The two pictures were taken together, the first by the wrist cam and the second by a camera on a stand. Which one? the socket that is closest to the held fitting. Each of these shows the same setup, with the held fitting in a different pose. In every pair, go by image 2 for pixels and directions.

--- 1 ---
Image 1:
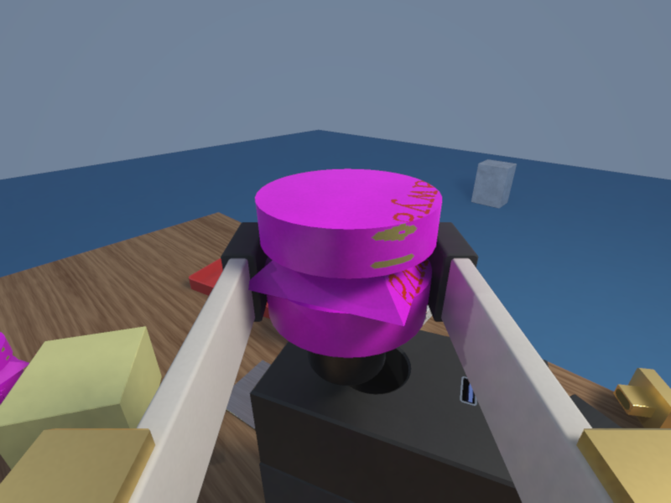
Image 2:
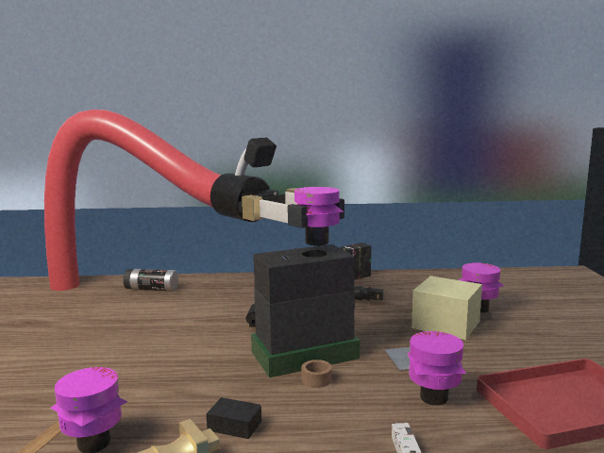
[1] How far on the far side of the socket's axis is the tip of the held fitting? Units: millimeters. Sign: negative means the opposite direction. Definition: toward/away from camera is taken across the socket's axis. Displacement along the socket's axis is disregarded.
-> 13.4
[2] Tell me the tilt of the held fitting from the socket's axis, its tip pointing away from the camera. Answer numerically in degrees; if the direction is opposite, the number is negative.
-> -1
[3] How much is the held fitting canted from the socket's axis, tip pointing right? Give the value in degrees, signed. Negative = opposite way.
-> 0
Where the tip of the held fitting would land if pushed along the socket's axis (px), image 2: (317, 250)
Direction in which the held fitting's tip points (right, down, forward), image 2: [0.01, 0.98, 0.22]

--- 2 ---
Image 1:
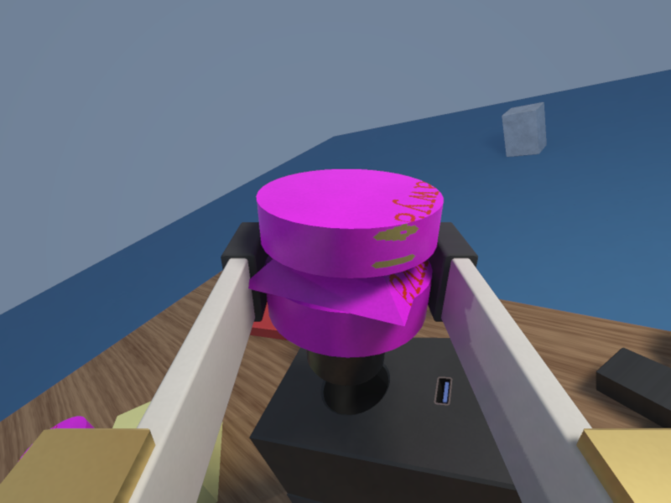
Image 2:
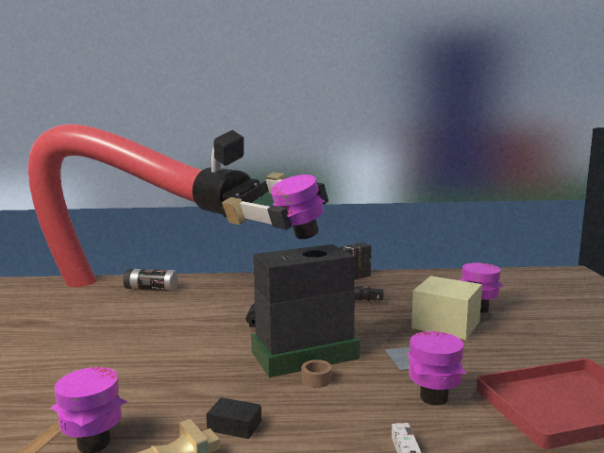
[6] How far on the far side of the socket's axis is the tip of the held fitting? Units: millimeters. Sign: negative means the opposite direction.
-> 4.6
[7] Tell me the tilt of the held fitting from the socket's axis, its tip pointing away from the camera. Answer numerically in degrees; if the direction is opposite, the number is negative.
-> 13
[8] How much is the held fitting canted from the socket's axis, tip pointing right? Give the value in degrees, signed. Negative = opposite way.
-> 14
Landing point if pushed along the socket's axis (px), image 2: (307, 252)
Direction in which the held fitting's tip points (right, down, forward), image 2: [0.25, 0.87, 0.43]

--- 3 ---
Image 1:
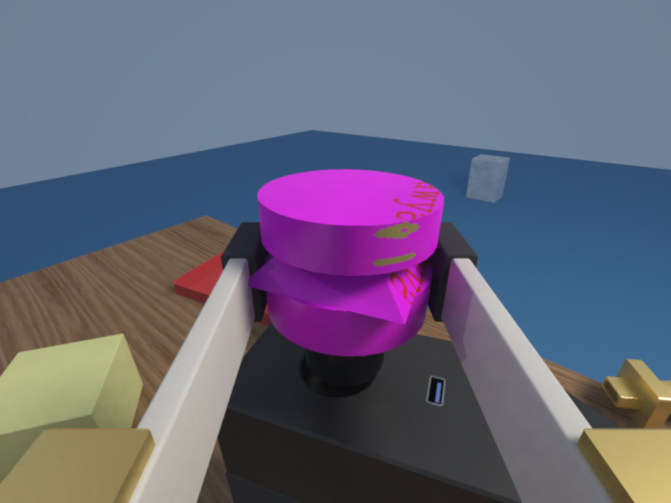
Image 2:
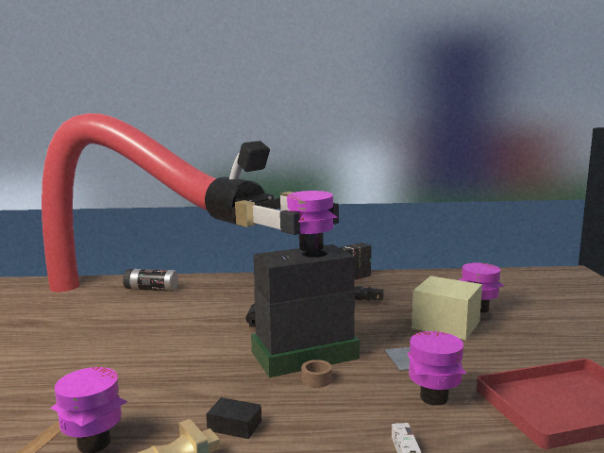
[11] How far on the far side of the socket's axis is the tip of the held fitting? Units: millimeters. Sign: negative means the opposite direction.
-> 0.2
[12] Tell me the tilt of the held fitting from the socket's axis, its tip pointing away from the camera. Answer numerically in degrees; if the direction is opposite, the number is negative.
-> 2
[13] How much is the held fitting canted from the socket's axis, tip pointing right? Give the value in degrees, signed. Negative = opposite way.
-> 1
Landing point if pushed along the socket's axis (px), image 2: (311, 253)
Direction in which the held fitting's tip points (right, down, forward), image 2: [0.03, 0.96, 0.27]

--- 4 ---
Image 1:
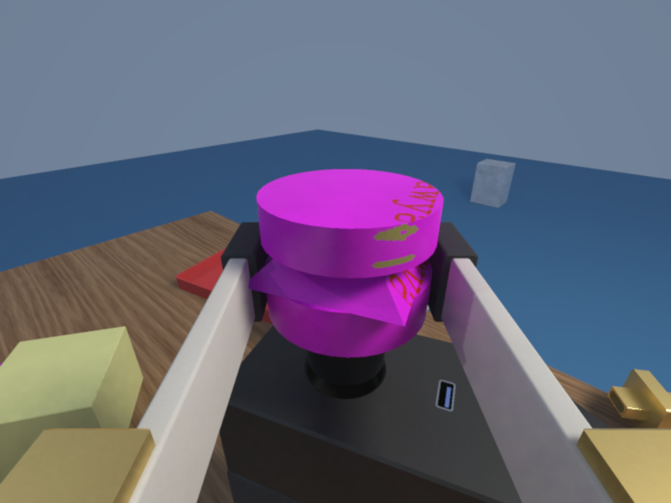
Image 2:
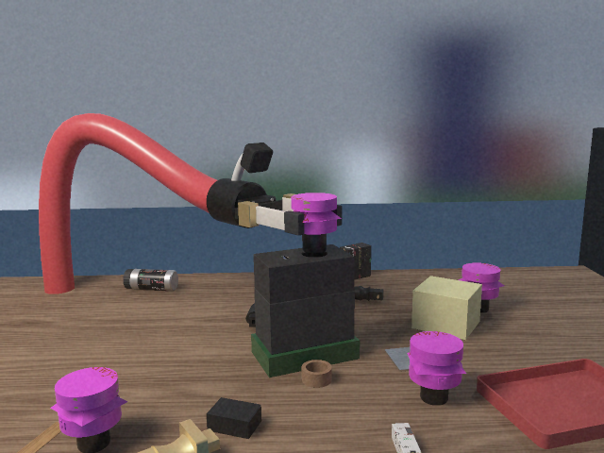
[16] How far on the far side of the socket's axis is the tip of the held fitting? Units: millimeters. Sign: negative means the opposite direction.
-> 0.0
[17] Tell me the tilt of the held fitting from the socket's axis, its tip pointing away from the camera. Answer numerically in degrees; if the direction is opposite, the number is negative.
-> 0
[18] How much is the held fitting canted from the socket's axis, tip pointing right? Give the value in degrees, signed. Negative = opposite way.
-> 0
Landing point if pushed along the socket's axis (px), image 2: (314, 253)
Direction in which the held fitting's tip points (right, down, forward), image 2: [0.02, 0.97, 0.23]
